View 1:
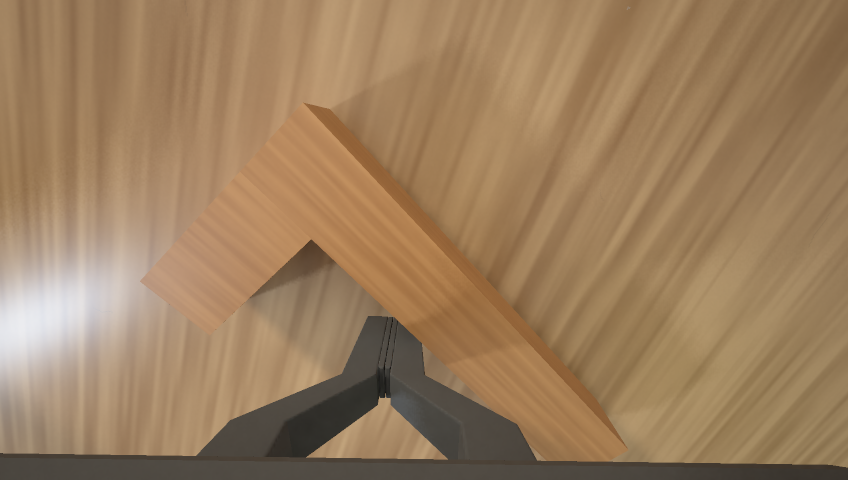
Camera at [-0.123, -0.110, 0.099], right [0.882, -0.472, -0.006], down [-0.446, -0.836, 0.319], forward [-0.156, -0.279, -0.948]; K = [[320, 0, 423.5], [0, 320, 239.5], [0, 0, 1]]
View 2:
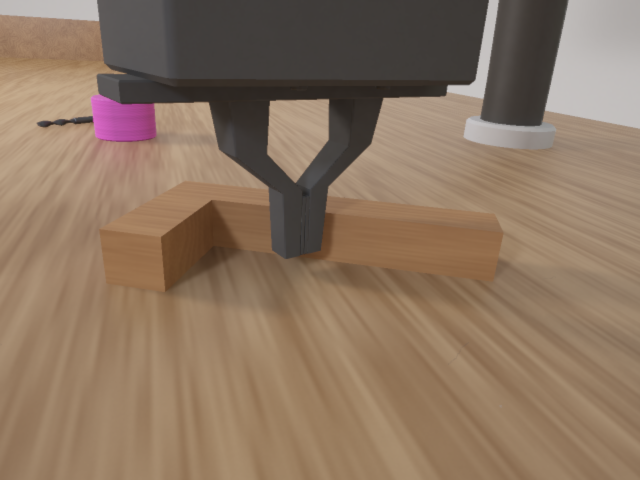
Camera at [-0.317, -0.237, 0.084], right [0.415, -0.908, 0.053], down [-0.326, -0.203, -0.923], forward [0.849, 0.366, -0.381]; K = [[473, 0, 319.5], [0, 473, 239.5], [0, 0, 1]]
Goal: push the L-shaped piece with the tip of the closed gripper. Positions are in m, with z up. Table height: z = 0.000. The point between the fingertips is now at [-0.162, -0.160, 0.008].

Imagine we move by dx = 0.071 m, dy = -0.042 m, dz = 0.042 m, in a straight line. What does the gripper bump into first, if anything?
The L-shaped piece

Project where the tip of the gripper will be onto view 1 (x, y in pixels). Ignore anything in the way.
[765, 461]

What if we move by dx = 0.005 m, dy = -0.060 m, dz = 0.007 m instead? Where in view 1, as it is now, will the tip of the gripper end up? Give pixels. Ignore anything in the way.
[484, 459]
